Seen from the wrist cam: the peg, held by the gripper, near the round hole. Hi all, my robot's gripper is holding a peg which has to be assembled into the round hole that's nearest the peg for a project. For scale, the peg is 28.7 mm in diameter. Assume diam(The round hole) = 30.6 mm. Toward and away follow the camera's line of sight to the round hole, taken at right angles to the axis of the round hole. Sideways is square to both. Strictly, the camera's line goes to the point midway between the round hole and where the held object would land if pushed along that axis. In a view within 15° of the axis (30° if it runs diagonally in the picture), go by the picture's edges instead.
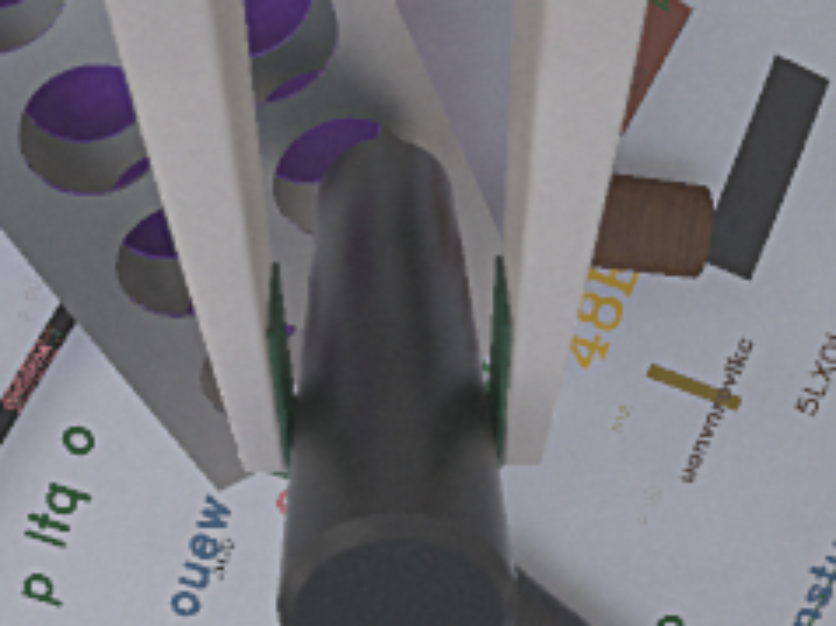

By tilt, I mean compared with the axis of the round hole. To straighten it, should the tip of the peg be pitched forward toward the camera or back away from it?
The tip should be pitched forward toward the camera.
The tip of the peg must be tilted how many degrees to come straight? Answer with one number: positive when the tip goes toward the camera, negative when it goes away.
+15°
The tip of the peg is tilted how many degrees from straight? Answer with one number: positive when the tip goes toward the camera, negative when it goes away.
-15°
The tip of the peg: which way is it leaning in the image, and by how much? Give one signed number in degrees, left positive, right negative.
-9°
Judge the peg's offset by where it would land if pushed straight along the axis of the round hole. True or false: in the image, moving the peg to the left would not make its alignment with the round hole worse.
True
